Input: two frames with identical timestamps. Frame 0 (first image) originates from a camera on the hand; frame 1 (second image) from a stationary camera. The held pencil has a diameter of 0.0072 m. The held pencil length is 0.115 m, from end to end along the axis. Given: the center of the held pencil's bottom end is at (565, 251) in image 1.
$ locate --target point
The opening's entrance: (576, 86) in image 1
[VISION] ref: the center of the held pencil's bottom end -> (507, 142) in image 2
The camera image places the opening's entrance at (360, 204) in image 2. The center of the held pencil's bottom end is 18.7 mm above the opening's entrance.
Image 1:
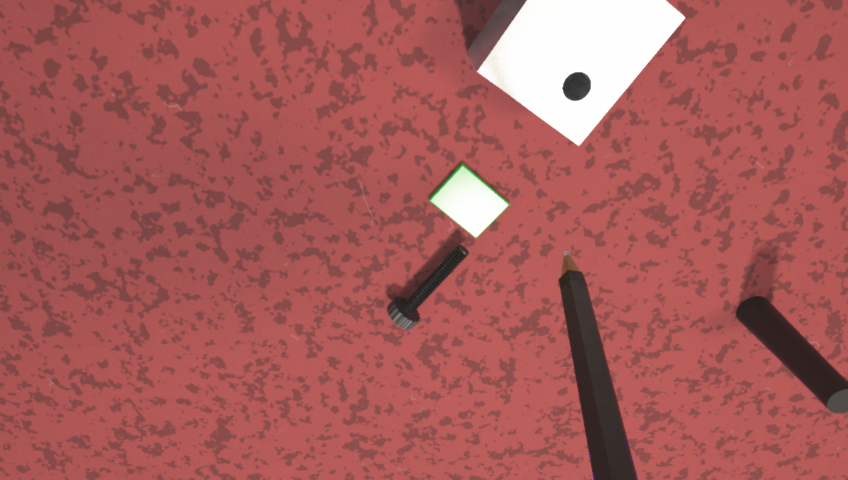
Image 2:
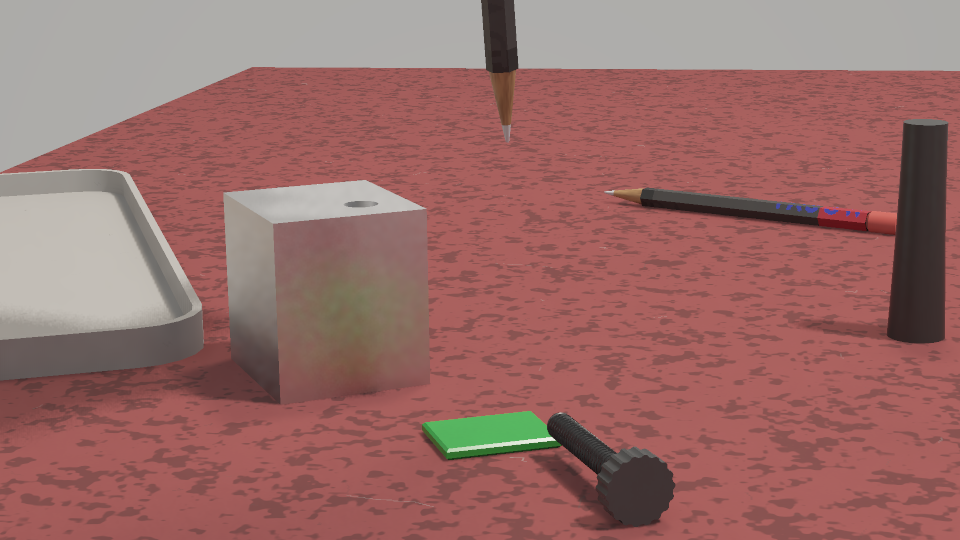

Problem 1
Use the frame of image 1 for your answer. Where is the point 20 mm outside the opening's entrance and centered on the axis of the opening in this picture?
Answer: (597, 100)

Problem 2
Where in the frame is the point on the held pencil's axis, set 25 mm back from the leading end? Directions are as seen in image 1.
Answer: (576, 298)

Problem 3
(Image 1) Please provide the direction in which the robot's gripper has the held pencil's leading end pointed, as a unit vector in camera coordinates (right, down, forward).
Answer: [0.13, -0.45, 0.88]

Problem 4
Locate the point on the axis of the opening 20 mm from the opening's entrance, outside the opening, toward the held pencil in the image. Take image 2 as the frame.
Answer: (358, 122)

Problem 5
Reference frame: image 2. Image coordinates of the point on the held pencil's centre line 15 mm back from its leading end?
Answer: (502, 77)

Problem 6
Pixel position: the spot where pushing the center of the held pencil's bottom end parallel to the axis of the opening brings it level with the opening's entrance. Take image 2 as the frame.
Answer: (508, 223)

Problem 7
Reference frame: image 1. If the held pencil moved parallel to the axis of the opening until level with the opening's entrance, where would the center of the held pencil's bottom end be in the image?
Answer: (551, 224)

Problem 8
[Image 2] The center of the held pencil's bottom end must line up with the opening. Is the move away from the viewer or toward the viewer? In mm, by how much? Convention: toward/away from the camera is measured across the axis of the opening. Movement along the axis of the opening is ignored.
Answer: 26.3 mm away

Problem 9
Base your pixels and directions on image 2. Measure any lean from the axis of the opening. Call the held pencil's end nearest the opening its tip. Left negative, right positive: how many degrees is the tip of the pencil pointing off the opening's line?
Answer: 4°

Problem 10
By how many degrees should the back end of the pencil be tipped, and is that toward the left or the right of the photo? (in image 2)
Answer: 4°, toward the right.

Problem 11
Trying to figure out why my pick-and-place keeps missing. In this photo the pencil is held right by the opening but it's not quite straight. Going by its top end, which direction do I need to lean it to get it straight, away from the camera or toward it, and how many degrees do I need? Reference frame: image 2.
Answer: Away from the camera, 7°

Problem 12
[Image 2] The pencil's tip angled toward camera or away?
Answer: away

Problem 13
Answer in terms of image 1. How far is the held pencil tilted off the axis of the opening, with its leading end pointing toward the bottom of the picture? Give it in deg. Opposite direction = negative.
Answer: -1
